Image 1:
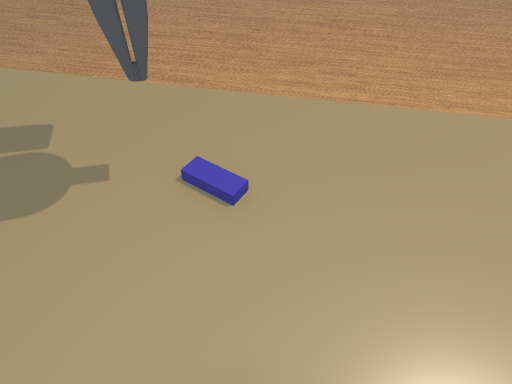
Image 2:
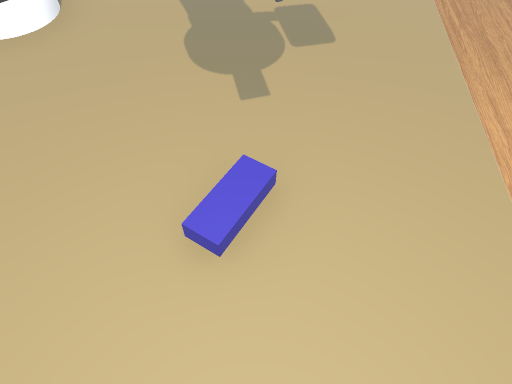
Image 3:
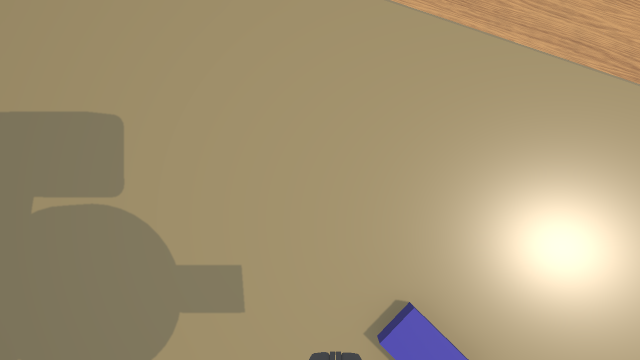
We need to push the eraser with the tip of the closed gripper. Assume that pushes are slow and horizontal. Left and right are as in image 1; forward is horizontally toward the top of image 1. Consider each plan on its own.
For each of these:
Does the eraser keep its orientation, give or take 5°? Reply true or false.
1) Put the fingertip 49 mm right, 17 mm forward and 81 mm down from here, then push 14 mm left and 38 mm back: false
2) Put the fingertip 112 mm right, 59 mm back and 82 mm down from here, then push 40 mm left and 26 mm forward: true
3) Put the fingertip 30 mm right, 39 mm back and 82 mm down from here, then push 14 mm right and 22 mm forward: false
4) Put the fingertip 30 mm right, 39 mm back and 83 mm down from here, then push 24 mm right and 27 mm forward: false
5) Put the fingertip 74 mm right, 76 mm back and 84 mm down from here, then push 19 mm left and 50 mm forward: false
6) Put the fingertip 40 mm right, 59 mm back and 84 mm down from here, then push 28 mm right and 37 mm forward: false
